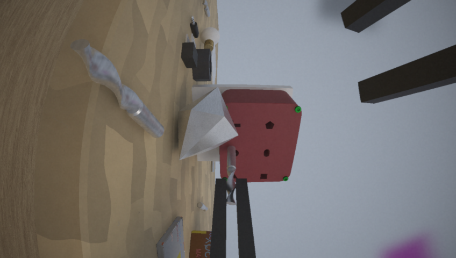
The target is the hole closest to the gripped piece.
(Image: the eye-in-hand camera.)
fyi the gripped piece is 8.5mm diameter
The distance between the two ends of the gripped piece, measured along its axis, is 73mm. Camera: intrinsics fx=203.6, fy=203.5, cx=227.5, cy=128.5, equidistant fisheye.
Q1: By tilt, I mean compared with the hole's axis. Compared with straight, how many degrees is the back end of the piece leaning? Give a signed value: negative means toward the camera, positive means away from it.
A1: +4°

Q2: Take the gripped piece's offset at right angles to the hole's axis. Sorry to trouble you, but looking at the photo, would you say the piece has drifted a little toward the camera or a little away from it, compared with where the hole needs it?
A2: toward

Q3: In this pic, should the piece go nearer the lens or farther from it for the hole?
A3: Farther

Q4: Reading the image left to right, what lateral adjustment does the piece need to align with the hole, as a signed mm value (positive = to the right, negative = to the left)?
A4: +3.3 mm

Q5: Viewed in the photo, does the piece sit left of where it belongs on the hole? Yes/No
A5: Yes
